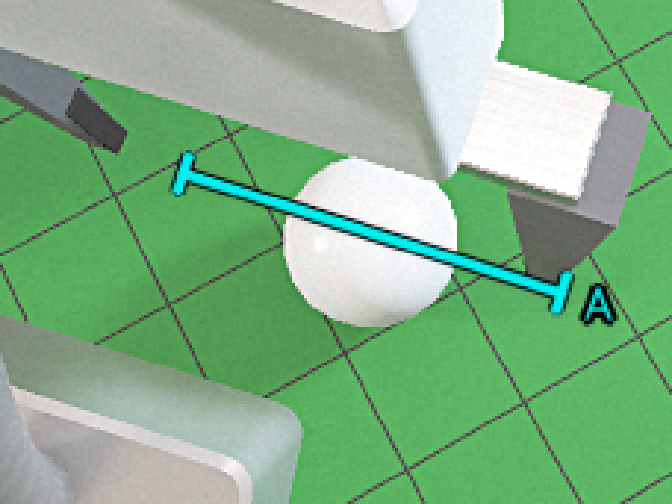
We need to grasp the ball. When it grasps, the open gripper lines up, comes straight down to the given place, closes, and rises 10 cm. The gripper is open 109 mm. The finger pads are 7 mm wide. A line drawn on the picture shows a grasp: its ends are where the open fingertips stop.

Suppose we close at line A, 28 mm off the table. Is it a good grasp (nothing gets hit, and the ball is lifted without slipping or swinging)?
Yes.
